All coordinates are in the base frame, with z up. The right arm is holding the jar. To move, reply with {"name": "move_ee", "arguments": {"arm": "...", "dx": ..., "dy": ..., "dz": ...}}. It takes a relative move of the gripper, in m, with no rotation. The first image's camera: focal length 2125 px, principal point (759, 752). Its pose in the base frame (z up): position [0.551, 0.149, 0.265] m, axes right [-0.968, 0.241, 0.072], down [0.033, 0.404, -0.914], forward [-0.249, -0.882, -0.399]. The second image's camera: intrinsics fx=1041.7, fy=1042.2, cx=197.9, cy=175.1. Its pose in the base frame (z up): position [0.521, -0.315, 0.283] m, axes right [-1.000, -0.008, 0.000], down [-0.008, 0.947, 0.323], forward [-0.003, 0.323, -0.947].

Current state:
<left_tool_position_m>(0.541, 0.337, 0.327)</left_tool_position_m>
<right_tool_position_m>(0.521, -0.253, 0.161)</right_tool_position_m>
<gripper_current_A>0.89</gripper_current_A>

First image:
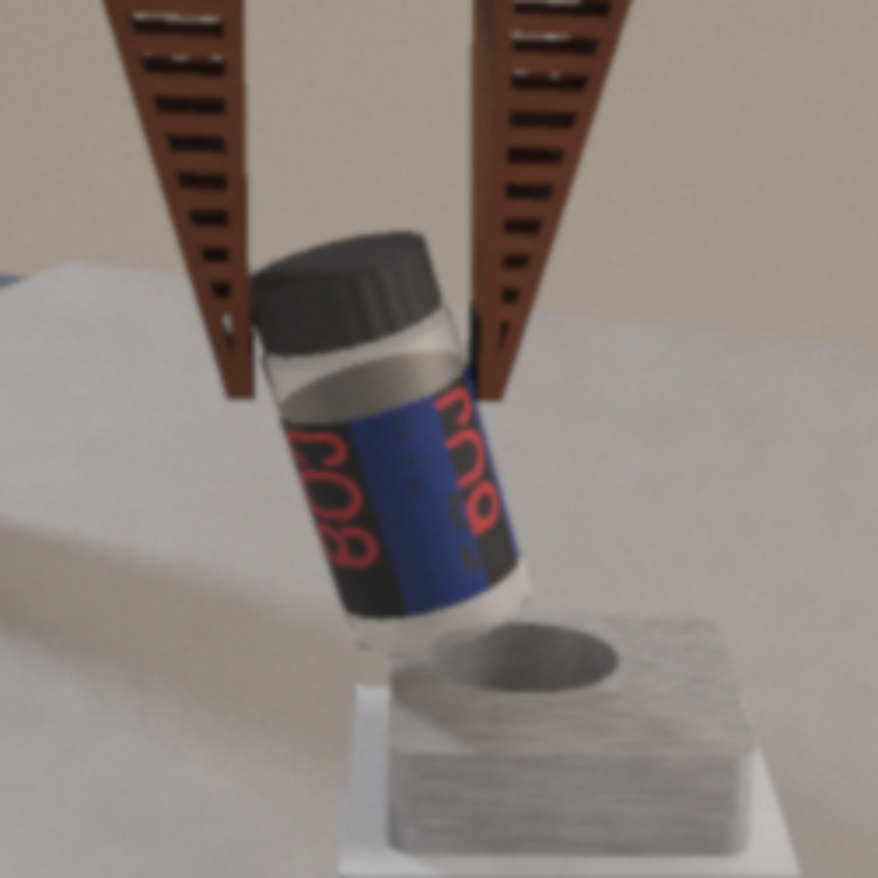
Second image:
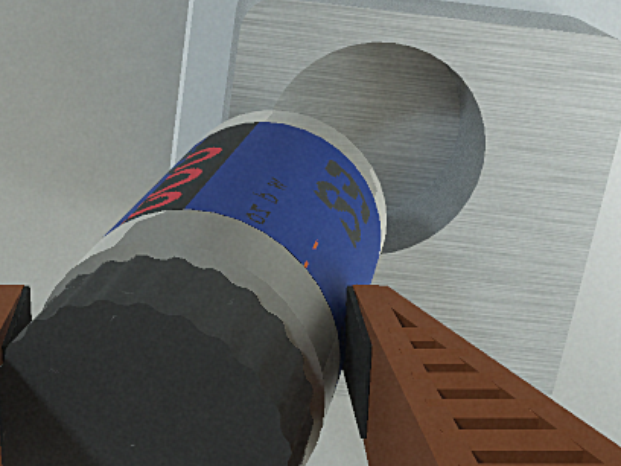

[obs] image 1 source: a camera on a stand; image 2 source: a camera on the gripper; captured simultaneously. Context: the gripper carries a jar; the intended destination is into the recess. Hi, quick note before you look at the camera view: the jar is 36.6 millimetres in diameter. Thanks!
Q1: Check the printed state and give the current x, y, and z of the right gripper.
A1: (0.521, -0.253, 0.161)
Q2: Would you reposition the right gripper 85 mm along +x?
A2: {"name": "move_ee", "arguments": {"arm": "right", "dx": 0.085, "dy": 0.000, "dz": 0.000}}
